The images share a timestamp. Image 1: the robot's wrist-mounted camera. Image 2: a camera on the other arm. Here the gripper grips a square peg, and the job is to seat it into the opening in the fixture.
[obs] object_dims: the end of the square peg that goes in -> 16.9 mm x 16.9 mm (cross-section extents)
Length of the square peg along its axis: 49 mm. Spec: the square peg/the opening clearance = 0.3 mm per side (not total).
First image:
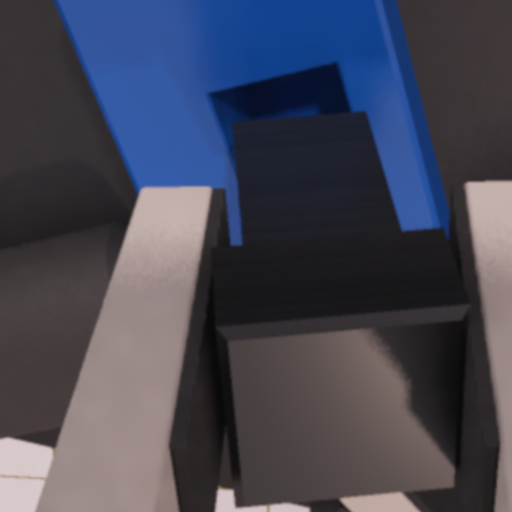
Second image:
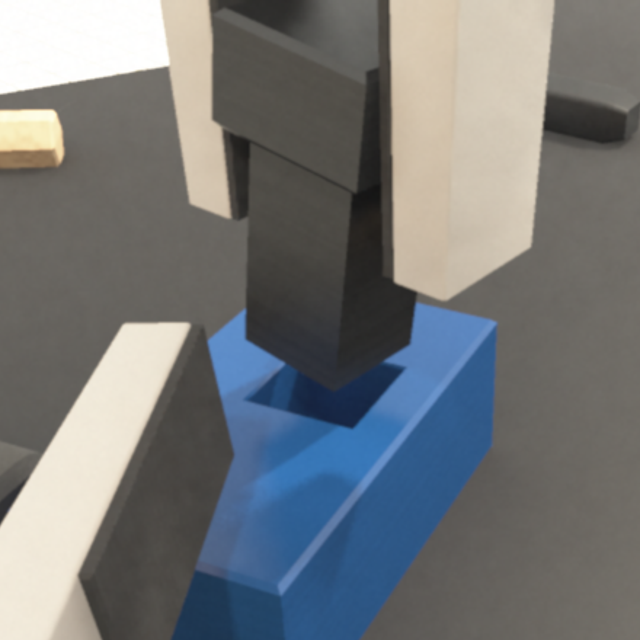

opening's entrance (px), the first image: (290, 136)
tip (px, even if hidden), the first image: (301, 170)
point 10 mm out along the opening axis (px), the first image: (287, 175)
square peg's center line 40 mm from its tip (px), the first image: (337, 363)
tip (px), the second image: (328, 348)
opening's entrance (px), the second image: (327, 383)
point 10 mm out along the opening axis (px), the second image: (323, 326)
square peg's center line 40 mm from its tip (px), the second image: (349, 87)
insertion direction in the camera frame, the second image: [-0.04, 0.81, 0.58]
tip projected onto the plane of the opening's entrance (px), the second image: (330, 389)
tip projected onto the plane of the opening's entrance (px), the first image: (302, 142)

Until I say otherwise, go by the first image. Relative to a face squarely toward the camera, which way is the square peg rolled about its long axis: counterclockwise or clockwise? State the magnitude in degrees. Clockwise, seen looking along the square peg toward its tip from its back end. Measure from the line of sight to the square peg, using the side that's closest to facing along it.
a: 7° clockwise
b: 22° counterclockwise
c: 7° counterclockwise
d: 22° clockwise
a

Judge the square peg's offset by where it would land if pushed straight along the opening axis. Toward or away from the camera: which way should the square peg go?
Toward the camera

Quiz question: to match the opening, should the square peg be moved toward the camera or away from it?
Toward it

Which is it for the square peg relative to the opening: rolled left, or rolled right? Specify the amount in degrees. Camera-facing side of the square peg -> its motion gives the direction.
right, 14°

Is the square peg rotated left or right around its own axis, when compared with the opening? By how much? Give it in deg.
right, 14°

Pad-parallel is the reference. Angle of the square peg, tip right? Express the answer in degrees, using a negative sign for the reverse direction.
-7

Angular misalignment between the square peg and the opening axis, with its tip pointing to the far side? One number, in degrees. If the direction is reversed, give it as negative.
2

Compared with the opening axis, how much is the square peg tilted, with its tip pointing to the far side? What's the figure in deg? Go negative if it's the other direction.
2

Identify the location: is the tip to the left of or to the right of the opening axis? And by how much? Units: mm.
right, 2 mm

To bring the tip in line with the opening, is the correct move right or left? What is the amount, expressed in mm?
left, 2 mm

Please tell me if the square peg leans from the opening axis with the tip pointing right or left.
left

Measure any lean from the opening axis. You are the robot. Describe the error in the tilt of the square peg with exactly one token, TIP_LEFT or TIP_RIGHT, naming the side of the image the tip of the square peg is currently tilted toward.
TIP_LEFT

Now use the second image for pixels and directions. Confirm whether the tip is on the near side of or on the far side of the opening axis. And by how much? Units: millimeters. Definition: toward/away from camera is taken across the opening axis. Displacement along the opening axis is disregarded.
near side, 2 mm

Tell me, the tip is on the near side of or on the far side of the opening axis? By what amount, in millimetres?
near side, 2 mm
